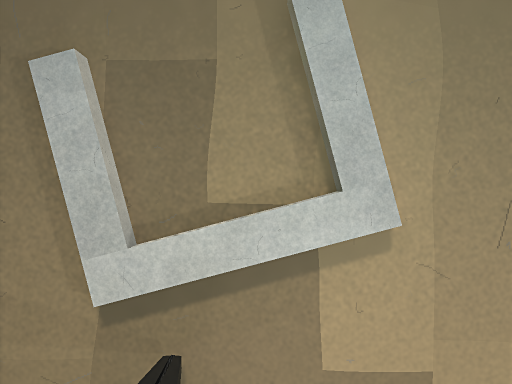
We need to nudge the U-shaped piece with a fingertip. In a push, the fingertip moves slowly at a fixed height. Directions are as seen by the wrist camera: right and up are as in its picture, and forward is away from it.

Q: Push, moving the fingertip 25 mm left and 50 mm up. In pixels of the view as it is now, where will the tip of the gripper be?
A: [112, 238]

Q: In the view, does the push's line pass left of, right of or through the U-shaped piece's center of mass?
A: Left of it

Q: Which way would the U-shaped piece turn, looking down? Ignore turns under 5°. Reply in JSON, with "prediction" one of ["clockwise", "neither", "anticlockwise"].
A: {"prediction": "clockwise"}

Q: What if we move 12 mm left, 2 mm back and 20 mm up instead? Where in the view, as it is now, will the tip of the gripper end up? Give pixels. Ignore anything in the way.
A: [142, 312]

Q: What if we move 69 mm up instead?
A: [173, 192]

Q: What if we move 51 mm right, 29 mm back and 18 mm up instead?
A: [306, 346]

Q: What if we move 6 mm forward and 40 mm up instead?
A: [176, 261]

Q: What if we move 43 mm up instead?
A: [173, 256]

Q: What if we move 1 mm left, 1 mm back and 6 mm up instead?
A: [169, 346]
